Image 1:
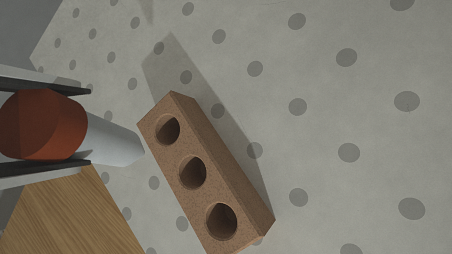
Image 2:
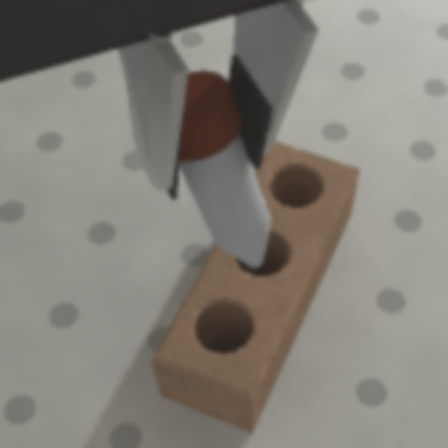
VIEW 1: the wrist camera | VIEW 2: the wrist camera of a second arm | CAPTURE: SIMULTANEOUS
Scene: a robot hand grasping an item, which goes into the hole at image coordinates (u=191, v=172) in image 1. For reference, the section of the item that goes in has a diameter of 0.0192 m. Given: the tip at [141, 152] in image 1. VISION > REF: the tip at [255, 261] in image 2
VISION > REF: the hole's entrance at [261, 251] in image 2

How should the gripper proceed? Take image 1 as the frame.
Tilt the item's back end 8.3° toward the bottom of the picture and 15.2° to the far side, pivoting on its tip. Shift the item 15.1 mm toward the bottom of the picture and 16.0 mm to the near side. Then slide it straight in.
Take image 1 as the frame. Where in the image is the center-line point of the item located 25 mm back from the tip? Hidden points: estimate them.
[114, 145]
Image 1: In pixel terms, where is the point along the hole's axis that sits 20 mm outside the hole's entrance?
[172, 175]
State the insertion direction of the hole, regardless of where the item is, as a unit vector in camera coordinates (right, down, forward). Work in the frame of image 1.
[0.40, 0.07, 0.91]
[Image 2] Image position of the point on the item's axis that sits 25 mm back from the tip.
[234, 210]
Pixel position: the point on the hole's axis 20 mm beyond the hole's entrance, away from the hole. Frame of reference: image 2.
[262, 220]
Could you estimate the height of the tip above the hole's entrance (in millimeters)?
26.4
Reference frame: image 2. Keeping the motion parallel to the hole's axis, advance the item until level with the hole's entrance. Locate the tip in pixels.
[255, 301]
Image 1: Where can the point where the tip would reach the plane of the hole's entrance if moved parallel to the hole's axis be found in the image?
[169, 151]
